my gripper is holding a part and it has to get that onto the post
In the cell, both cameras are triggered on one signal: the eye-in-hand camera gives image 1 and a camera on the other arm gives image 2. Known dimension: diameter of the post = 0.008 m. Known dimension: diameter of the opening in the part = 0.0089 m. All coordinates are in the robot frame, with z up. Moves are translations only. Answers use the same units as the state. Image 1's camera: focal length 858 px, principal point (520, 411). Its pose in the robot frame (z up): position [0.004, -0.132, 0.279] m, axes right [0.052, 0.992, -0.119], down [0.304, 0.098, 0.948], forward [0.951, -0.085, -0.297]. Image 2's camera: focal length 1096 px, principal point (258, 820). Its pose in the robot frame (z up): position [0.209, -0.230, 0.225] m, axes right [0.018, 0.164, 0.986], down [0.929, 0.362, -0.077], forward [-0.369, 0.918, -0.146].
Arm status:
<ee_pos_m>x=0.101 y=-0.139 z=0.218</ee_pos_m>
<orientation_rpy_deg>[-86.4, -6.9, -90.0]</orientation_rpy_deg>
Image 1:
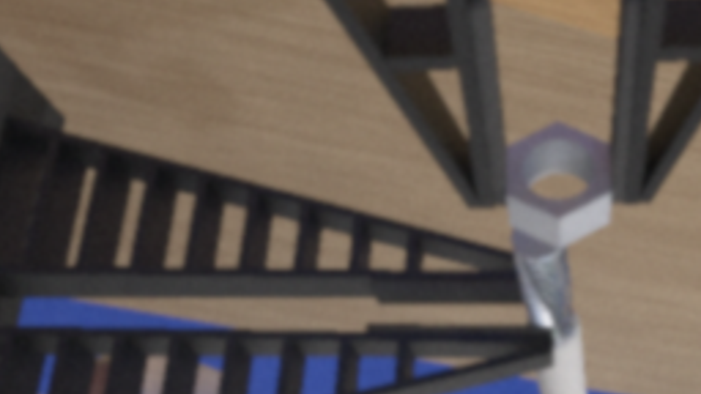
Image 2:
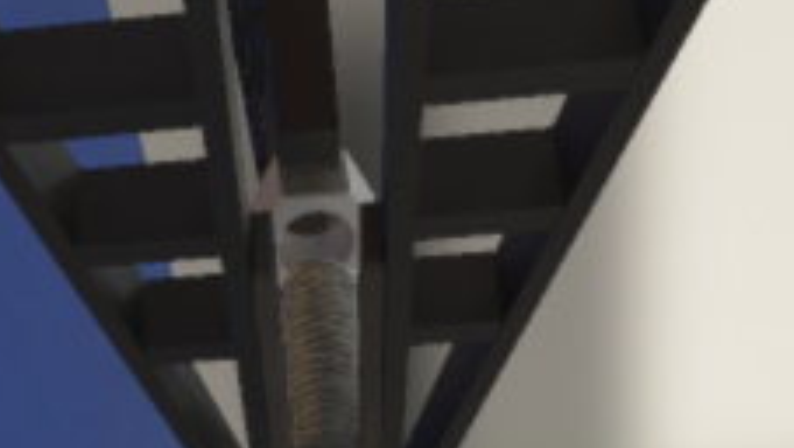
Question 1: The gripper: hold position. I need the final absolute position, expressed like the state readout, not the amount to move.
x=0.101 y=-0.139 z=0.218

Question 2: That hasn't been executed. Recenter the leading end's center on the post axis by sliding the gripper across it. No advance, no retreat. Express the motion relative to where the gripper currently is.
x=0.000 y=-0.003 z=0.000
